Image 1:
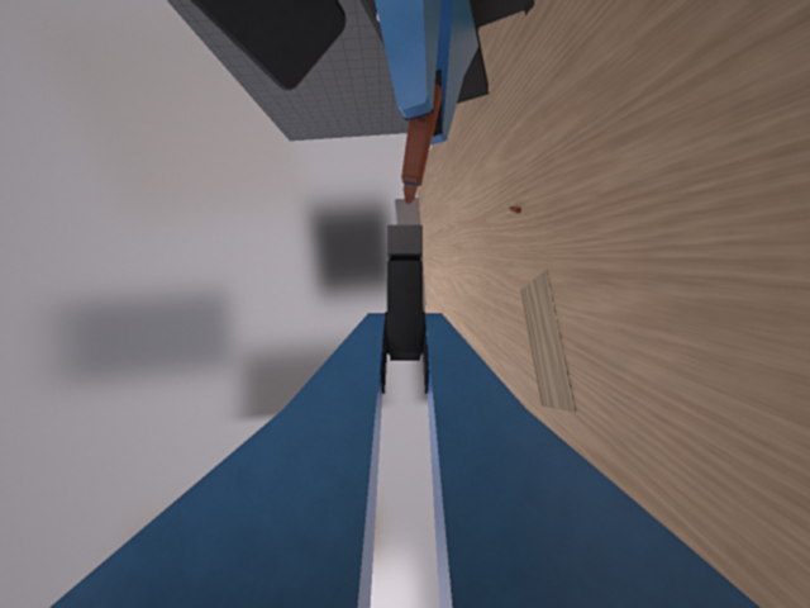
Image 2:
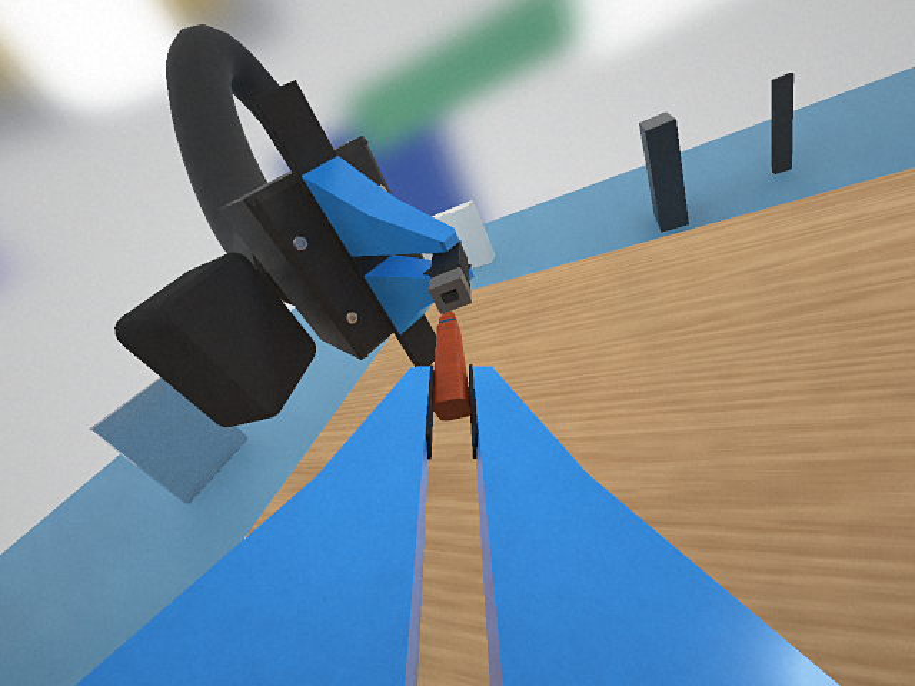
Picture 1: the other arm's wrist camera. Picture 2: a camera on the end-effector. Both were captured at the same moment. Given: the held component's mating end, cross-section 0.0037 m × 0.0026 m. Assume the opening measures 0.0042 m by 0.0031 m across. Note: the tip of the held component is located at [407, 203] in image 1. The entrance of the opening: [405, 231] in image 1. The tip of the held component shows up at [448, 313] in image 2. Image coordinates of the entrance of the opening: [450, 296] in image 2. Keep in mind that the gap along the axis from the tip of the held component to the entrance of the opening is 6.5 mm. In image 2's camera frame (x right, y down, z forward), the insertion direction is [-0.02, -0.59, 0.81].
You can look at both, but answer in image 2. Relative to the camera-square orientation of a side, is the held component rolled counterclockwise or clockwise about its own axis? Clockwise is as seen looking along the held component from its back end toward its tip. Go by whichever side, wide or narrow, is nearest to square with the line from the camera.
counterclockwise
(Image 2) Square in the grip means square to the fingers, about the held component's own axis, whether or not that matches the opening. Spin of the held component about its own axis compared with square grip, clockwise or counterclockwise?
counterclockwise
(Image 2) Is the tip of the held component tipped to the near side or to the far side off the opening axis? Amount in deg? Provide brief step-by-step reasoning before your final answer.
Tip at [448, 313]
20 mm back along its center line: [451, 380]
If it were straight, that would be at [448, 368]
The difference has a component of 13.8 px to the far side
At about 3.92 px/mm, that's 13.8 / 3.92 = 3.5 mm
Its back end leans asin(3.5 / 20) = 10° that way, so its tip points to the near side
Answer: near side, 10°
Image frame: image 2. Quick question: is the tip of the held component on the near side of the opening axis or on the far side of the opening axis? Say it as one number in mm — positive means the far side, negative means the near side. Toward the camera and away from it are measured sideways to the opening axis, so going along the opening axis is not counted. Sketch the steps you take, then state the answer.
Image 2: tip at [448, 313], opening at [450, 296]
Image 1: tip at [407, 203], opening at [405, 231]
Let g be the gap along the axis, d the offset away from image 2's camera, and s the offset to the right in image 2
s ≈ -0.5 mm
In image 2 it looks 3.9 mm out along the axis: 0.48 g + 0.88 d + 0.01 s = 3.9
In image 1 it looks 6.4 mm out along the axis: 0.94 g + 0.14 d - 0.32 s = 6.4
Solving: g = 6.5 mm, d = 0.9 mm
Answer: 0.9
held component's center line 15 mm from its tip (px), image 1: [418, 141]
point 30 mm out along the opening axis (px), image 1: [405, 111]
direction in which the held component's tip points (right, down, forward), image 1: [-0.17, 0.98, -0.09]
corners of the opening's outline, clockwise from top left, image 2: [440, 294], [456, 288], [460, 298], [445, 304]
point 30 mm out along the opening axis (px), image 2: [451, 376]
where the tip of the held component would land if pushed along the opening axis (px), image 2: [448, 299]
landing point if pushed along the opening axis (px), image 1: [407, 230]
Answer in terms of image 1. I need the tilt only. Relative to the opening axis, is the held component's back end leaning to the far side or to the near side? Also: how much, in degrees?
near side, 3°
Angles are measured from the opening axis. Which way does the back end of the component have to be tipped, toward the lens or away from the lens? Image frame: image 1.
Away from the lens
